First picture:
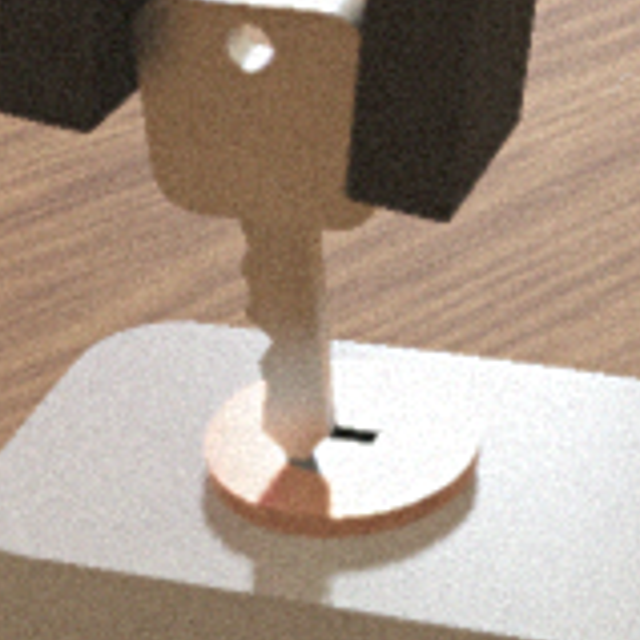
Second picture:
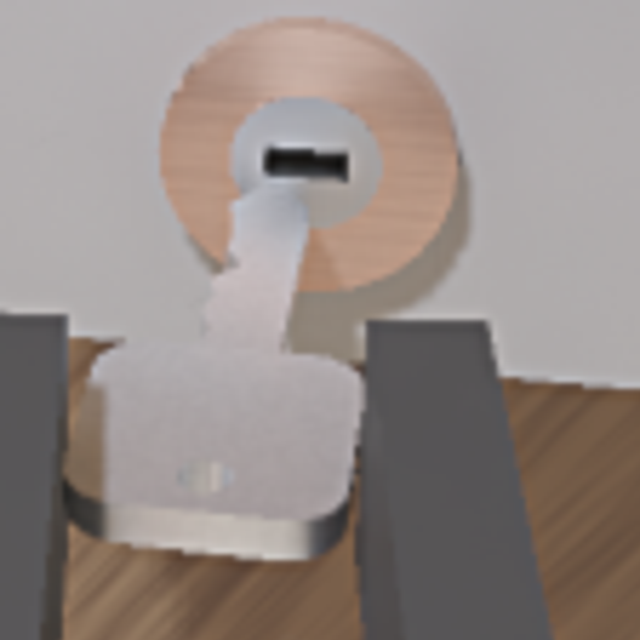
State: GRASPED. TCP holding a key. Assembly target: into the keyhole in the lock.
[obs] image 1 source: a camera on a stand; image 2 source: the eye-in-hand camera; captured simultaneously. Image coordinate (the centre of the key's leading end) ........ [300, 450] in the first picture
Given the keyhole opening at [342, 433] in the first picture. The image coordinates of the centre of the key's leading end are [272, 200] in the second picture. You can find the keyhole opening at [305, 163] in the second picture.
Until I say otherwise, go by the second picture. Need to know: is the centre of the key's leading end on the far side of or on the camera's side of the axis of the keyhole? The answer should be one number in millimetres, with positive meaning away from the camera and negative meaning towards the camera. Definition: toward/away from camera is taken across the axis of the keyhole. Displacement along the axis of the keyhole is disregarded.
4
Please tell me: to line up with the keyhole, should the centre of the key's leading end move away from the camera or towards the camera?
towards
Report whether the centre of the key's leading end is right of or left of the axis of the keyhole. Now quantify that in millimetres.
2 mm left
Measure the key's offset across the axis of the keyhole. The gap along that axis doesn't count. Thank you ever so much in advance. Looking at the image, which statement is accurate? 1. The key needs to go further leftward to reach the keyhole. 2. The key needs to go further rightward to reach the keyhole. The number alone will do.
2
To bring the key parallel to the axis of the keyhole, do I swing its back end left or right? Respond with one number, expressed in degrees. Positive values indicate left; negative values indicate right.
0.4
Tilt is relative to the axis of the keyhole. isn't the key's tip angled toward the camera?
yes
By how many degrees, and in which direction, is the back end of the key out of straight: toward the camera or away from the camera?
2.1°, away from the camera
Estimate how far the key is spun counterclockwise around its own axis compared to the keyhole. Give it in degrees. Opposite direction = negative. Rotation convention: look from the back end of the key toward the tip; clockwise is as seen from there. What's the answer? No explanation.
0.0
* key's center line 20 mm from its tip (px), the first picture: [281, 262]
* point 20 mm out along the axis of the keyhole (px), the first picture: [327, 243]
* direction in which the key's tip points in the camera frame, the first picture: [0.05, 0.88, 0.47]
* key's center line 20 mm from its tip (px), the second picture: [242, 330]
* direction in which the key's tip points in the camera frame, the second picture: [0.21, -0.52, 0.83]
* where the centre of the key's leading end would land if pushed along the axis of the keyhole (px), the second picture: [273, 199]
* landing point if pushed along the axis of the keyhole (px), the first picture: [300, 452]
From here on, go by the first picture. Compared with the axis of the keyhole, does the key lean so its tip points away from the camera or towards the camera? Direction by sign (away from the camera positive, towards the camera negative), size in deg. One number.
2.0
